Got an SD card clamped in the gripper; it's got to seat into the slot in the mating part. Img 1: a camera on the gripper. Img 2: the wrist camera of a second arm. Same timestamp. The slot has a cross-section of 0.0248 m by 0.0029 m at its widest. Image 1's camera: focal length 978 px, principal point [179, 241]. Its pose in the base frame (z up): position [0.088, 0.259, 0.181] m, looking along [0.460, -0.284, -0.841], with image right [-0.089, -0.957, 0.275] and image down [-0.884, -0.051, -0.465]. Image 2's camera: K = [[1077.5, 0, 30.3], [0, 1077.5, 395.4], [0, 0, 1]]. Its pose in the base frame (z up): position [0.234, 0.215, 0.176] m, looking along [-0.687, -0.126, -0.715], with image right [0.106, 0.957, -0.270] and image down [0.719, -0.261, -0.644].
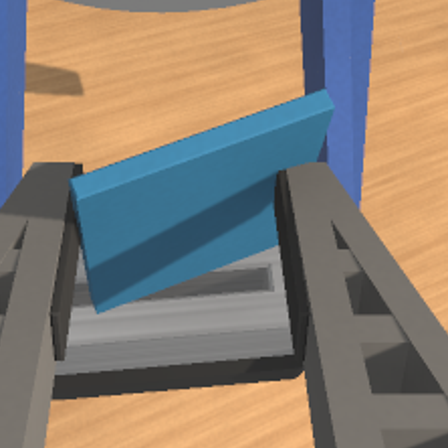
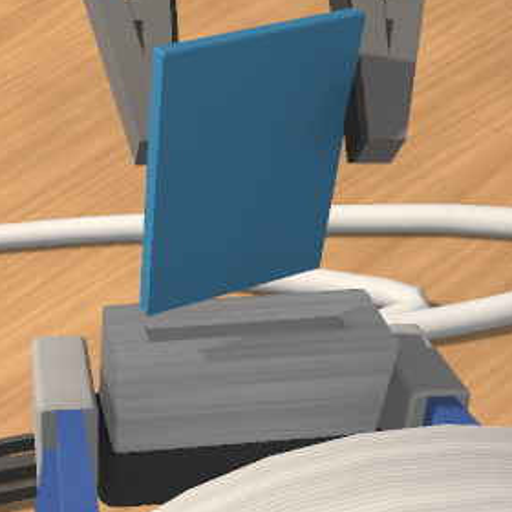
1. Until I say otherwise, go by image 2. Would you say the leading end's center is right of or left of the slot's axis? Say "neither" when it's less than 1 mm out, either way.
left

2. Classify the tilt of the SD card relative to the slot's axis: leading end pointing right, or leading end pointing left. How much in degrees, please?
right, 1°

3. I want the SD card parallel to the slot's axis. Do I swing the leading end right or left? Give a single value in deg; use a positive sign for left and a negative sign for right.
1

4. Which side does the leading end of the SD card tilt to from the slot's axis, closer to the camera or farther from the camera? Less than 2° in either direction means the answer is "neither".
neither

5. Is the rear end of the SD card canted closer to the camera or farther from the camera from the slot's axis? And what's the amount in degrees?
closer, 1°

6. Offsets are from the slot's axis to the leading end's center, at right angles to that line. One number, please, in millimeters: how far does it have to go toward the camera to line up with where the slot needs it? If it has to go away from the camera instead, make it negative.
-0.7 mm

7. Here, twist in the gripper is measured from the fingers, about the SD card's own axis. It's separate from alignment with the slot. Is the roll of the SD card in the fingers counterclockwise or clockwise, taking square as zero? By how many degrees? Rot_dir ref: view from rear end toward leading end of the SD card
counterclockwise, 22°

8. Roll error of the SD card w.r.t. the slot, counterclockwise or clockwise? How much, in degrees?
counterclockwise, 17°
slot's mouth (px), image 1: [167, 285]
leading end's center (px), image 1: [191, 269]
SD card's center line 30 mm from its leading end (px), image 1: [202, 152]
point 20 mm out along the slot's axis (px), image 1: [167, 223]
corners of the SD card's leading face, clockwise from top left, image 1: [90, 298], [281, 226], [288, 242], [97, 315]
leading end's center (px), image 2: [231, 288]
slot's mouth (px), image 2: [247, 326]
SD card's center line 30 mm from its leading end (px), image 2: [260, 48]
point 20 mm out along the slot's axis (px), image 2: [269, 182]
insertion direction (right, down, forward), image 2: [0.01, 0.77, 0.64]
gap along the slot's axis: 5.7 mm
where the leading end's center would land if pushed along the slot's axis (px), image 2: [225, 326]
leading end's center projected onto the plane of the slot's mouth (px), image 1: [190, 285]

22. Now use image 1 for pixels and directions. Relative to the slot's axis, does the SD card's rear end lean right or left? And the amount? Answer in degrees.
right, 1°
